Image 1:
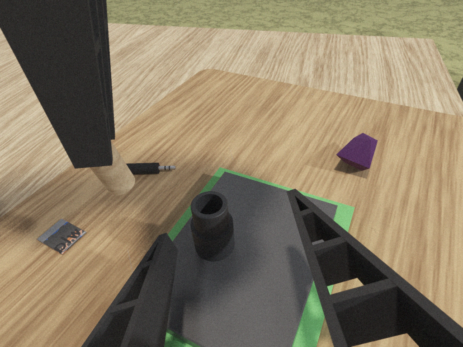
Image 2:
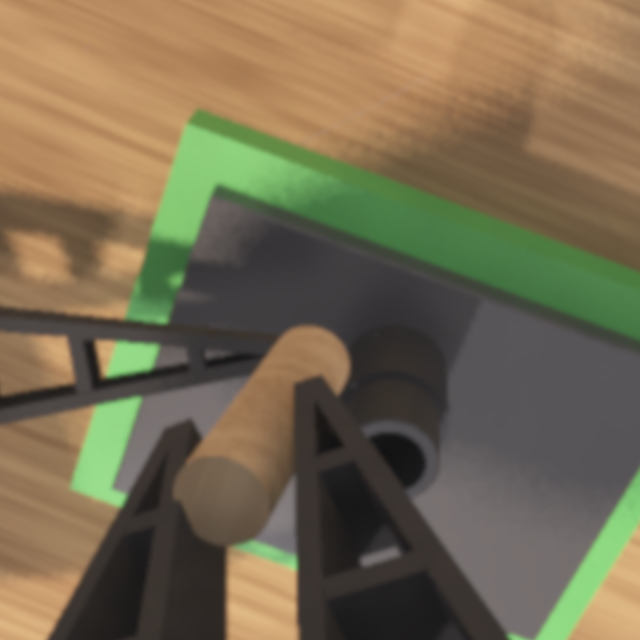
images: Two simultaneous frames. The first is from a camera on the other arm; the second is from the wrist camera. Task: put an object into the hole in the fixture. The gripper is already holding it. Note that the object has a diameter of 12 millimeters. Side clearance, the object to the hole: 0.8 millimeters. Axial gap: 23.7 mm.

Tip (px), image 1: [121, 183]
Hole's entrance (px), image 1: [209, 203]
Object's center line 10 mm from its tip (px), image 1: [110, 168]
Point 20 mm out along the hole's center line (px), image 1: [204, 174]
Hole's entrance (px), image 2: [389, 462]
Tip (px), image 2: [311, 362]
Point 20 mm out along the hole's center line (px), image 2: [386, 530]
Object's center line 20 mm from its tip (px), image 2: [274, 418]
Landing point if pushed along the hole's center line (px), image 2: [324, 296]
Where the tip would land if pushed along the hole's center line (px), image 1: [135, 219]
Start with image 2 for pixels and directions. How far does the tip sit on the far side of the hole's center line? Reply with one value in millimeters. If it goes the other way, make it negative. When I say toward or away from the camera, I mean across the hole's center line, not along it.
-32.4
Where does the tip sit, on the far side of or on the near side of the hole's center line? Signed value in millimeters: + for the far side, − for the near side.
-32.4
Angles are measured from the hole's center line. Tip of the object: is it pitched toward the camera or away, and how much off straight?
Away, 4.9°
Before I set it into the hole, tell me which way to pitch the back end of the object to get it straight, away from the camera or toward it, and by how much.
Away from the camera by 4.9°
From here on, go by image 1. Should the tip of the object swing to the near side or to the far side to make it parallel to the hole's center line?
Near side
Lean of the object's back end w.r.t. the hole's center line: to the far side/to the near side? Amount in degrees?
Near side, 5.8°
